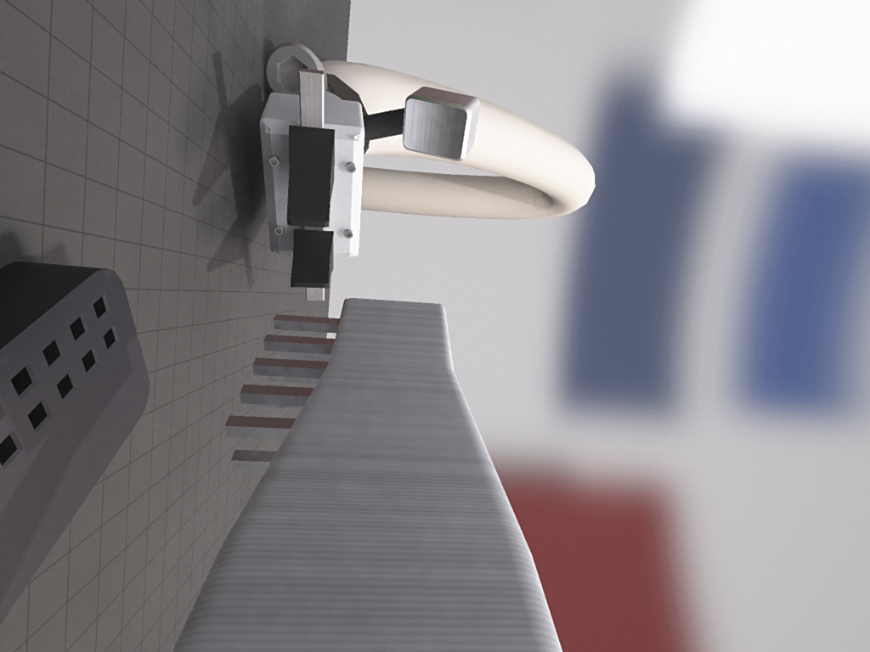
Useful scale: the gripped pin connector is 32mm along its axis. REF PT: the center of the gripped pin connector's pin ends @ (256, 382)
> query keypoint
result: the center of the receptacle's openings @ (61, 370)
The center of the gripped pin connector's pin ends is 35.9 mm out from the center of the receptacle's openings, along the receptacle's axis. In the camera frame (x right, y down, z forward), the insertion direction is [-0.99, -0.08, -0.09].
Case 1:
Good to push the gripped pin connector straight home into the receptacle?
Yes. It's lined up and straight, so push it straight in.
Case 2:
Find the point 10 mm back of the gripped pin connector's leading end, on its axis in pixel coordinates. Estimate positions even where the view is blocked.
(308, 385)
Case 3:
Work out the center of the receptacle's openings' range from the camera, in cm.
11.5 cm
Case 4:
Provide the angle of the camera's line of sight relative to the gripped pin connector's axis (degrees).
75
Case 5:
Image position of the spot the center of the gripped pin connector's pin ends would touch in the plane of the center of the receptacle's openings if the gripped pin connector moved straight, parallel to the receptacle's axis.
(62, 369)
